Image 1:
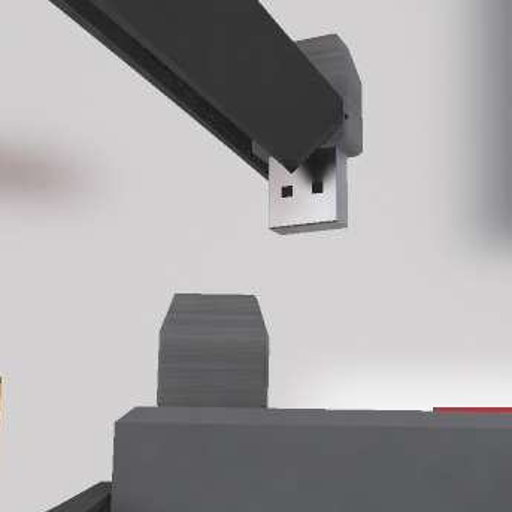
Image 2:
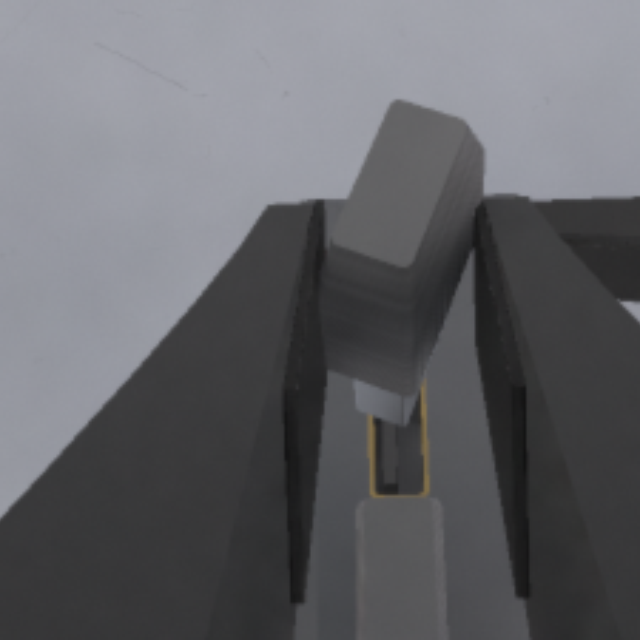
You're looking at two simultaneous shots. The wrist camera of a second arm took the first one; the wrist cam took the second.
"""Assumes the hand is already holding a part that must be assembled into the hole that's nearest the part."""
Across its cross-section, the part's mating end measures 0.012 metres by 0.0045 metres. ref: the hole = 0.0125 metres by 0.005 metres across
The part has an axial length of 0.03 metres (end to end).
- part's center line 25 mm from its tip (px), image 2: (401, 213)
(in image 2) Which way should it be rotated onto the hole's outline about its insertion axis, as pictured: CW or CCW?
CCW
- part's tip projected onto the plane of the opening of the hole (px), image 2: (409, 481)
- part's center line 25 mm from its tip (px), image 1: (307, 76)
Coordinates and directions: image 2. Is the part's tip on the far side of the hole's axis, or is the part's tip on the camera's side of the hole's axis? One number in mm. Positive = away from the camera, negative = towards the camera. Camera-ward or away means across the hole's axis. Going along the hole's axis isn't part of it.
-4.9
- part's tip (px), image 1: (308, 228)
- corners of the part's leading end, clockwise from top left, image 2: (405, 286), (454, 303), (405, 428), (355, 410)
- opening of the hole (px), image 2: (397, 434)
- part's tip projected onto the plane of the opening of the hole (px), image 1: (304, 411)
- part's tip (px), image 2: (405, 355)
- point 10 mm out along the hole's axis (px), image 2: (396, 393)
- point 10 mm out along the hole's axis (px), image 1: (337, 348)
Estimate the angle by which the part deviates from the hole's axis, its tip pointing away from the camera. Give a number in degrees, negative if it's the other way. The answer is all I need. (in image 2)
1
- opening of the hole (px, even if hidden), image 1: (336, 412)
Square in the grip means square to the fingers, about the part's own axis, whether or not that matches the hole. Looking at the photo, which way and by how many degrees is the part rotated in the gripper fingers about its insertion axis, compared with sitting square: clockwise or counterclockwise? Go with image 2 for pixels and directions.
clockwise, 22°
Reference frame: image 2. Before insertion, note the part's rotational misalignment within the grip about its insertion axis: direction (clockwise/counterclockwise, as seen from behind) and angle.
Clockwise, 22°
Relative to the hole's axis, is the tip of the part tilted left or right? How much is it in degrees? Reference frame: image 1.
right, 1°
